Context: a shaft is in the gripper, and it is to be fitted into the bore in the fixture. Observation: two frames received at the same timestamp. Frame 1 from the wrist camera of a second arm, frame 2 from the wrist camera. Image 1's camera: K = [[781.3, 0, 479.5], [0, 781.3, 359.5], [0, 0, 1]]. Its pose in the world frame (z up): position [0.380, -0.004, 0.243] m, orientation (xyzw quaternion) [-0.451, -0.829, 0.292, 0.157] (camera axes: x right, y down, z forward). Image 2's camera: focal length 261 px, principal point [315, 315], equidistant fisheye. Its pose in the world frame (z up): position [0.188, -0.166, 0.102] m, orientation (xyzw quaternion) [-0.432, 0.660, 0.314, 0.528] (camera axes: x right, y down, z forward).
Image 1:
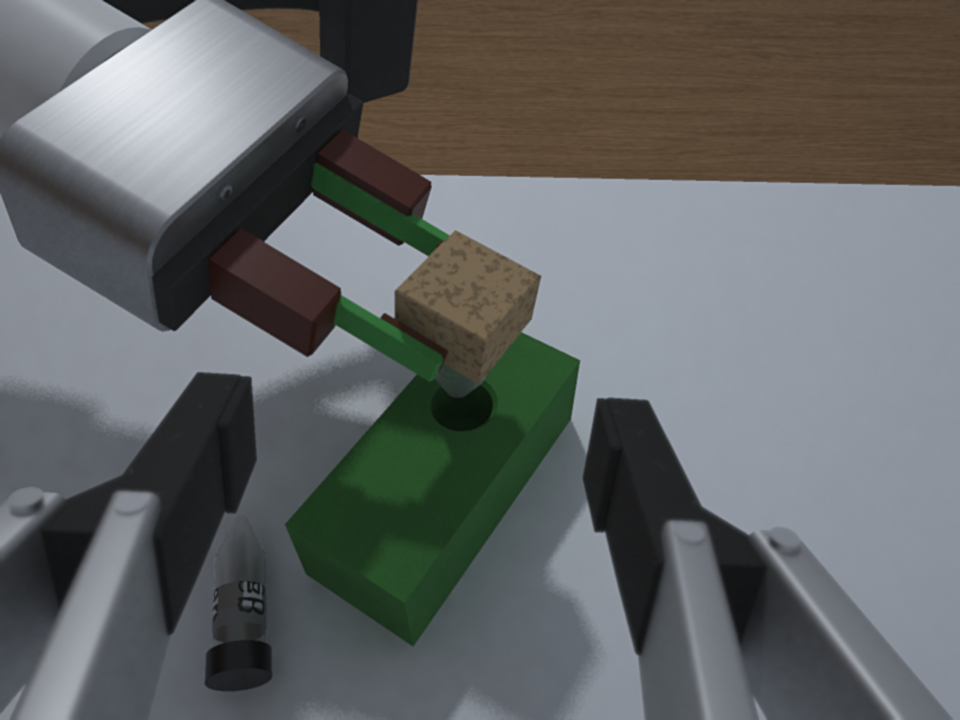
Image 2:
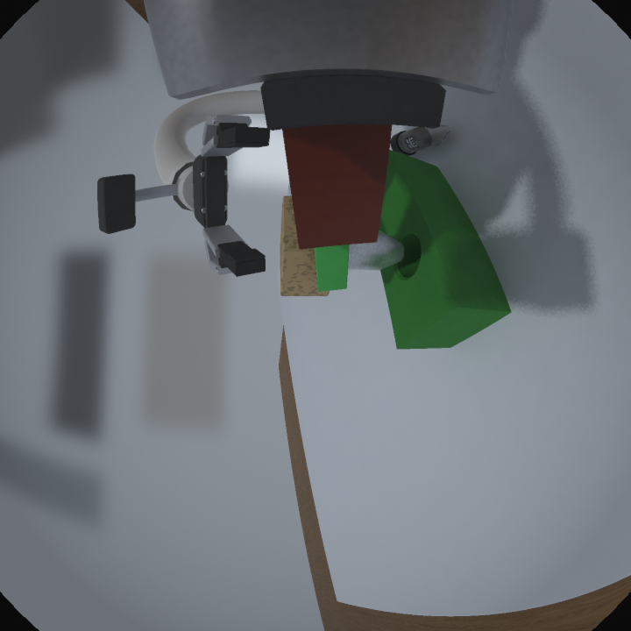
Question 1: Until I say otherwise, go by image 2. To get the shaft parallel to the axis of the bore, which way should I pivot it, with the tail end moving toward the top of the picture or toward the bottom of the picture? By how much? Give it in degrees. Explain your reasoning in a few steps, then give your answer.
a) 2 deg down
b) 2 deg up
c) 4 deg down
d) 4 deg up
Leading end at [399, 252]
50 mm back along its center line: [284, 246]
If it were straight, that would be at [285, 237]
The difference has a component of 9.5 px toward the bottom of the picture
At about 2.55 px/mm, that's 9.5 / 2.55 = 3.7 mm
Its tail end leans asin(3.7 / 50) = 4° that way, so its leading end points toward the top of the picture
So: d
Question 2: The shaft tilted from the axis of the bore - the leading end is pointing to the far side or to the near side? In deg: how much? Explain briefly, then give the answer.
If it were straight, the shaft would be seen about 59° from end-on
It's seen about 63° from end-on
Its tail end leans 63 - 59 = 4° to the far side, so its leading end points to the near side
So: near side, 4 deg
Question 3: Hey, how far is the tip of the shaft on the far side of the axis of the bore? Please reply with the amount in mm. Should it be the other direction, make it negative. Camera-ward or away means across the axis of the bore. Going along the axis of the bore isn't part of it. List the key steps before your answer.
Image 2: leading end at [399, 252], bore at [405, 255]
Image 1: leading end at [457, 387], bore at [461, 402]
Let g be the gap along the axis, d the offset away from image 2's camera, and s the offset downward in image 2
s ≈ -0.7 mm
In image 2 it looks 2.9 mm out along the axis: 0.84 g + 0.54 d = 2.9
In image 1 it looks 5.1 mm out along the axis: 0.58 g - 0.8 d + 0.17 s = 5.1
Solving: g = 5.2 mm, d = -2.7 mm
So: -2.7
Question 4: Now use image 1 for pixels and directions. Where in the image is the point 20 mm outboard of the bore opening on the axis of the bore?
[460, 364]
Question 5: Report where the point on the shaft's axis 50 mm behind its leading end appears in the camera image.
[469, 284]
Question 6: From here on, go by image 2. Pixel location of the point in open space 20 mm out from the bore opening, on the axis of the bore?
[366, 248]
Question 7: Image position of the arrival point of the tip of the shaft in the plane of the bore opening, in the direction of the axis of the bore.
[409, 254]
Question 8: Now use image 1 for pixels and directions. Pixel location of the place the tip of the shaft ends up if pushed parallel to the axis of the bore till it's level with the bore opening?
[457, 396]
